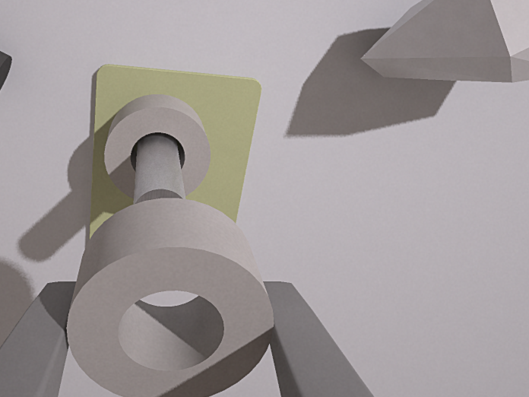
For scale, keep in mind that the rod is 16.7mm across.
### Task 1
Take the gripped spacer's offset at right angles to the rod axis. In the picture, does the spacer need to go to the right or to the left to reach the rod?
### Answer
It needs to go to the left.
